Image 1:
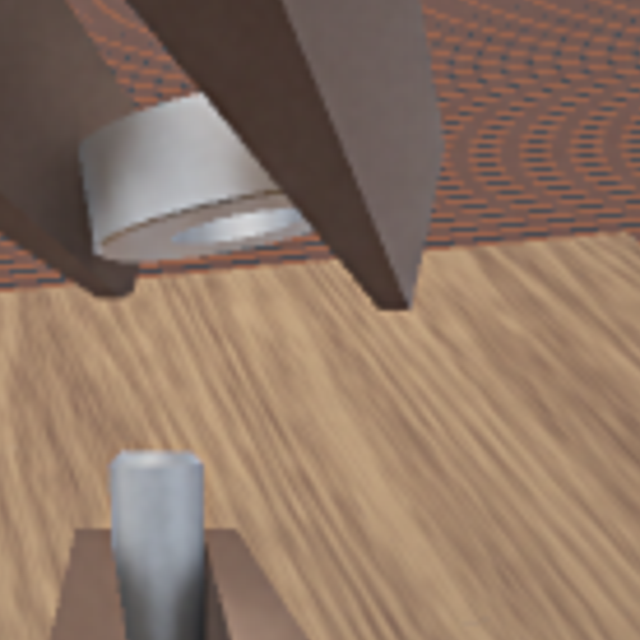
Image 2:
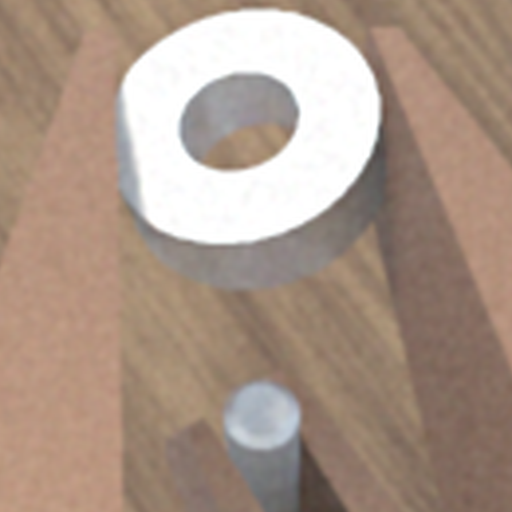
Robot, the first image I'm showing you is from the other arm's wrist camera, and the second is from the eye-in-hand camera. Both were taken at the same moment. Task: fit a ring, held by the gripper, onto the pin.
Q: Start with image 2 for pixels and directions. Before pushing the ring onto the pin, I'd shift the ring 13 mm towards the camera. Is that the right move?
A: Not yet. Swing the ring's rear end 10° right, pivoting on its leading end. Then make that move, and push it straight on.
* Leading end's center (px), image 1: (239, 227)
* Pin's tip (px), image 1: (156, 452)
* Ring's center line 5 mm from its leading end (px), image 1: (227, 161)
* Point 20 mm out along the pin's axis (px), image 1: (153, 159)
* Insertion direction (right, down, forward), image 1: [0.02, 1.00, 0.04]
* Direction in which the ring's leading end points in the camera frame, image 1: [0.17, 0.98, -0.04]
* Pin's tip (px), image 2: (261, 409)
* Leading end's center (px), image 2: (257, 174)
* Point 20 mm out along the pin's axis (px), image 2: (256, 287)
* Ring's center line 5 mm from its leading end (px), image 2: (245, 140)
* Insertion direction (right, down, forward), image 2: [0.07, 0.66, 0.75]
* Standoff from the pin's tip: 16 mm
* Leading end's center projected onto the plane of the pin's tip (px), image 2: (261, 278)
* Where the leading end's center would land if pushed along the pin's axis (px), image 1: (241, 448)
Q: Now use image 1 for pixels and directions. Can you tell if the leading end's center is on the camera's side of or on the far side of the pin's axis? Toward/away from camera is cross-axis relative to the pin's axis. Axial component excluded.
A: Far side
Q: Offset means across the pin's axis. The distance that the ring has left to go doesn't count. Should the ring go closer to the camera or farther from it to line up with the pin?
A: Closer
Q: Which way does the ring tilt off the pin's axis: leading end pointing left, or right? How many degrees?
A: Right, 9°
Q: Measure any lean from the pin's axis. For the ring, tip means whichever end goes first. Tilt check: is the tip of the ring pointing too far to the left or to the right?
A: right
